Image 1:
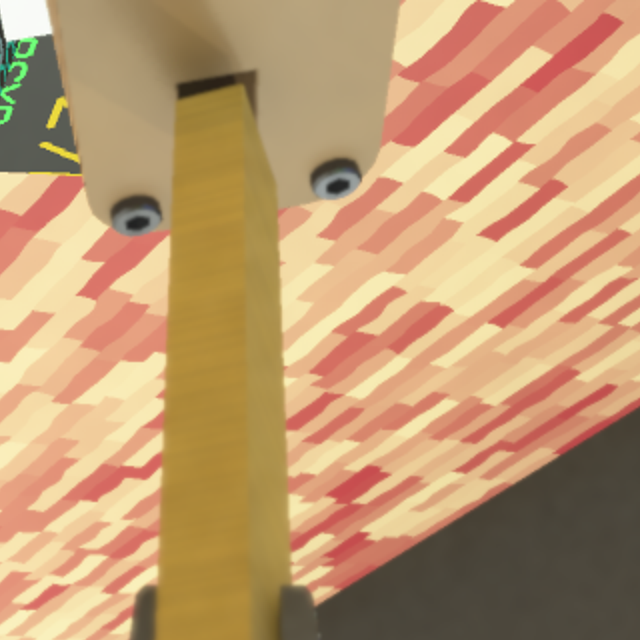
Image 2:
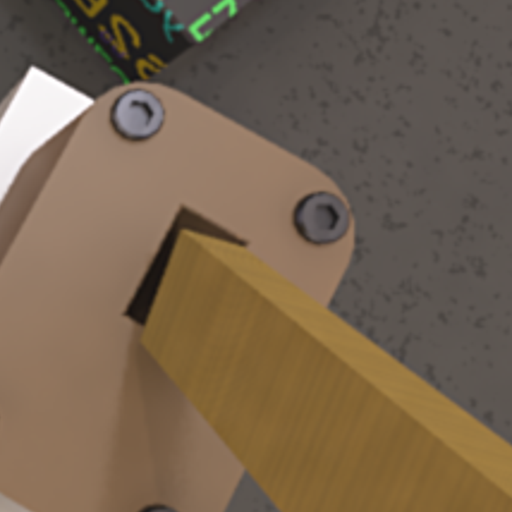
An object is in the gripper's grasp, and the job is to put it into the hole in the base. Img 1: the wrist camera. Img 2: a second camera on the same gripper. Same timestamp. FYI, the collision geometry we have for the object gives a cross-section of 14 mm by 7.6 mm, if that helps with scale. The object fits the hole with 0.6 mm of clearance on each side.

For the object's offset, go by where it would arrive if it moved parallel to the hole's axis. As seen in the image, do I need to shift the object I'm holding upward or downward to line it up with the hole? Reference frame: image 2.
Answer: upward
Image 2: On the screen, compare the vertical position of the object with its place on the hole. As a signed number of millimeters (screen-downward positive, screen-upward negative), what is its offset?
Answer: +2 mm
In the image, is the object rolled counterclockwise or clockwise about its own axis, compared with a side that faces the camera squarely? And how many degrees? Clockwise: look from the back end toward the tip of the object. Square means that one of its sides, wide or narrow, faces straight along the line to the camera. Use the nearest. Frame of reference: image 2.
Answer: 27 degrees counterclockwise
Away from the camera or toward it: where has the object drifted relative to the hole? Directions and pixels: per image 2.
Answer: Toward it
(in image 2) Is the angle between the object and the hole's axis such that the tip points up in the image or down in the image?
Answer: Up
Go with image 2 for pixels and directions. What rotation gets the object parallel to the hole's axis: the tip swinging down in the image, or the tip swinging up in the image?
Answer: Down
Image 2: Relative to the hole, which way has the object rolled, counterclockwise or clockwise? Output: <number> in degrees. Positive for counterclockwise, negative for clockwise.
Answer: 14
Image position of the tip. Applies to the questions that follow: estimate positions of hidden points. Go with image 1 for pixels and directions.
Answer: x=227, y=141
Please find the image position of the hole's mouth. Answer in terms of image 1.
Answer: x=217, y=121
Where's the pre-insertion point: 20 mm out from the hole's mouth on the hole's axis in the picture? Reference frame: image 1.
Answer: x=256, y=269
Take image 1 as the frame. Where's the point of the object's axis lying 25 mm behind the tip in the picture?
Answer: x=227, y=289
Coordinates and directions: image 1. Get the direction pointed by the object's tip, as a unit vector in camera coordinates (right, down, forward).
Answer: [0.00, -0.74, 0.67]
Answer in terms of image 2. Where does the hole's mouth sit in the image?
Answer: x=186, y=278
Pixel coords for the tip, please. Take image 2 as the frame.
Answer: x=189, y=292
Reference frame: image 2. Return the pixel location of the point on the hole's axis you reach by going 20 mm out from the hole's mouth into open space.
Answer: x=251, y=266
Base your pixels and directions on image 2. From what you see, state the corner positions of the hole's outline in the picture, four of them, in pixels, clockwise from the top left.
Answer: x=182, y=205, x=247, y=242, x=189, y=352, x=124, y=314
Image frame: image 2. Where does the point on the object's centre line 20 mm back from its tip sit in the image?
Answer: x=259, y=359
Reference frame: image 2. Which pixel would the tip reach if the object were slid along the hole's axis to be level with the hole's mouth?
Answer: x=176, y=294
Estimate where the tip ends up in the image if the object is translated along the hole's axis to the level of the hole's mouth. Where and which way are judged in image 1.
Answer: x=218, y=108
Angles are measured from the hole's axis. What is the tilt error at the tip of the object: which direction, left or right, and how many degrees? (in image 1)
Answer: Right, 8°
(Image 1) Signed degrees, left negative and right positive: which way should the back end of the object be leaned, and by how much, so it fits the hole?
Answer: +8°
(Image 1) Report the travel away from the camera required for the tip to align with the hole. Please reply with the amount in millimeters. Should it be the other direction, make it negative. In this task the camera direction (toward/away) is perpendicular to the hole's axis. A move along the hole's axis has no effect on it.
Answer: 2
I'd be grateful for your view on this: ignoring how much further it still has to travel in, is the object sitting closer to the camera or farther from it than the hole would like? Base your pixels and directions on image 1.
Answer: closer
